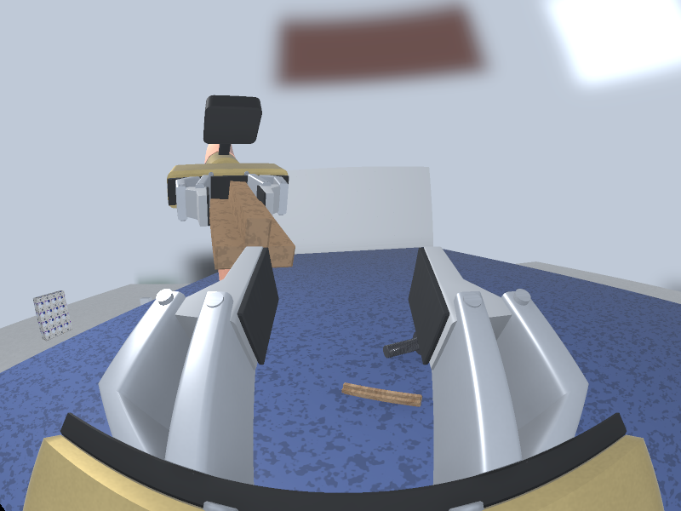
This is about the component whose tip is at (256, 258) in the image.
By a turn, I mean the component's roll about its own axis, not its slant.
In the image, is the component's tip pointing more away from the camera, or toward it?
Toward

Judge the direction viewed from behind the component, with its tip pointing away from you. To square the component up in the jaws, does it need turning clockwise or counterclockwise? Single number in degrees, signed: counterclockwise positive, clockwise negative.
-5

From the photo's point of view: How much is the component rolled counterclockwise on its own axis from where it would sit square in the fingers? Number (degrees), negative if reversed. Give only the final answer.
-5

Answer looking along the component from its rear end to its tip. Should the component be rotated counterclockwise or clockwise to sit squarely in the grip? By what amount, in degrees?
5 degrees clockwise
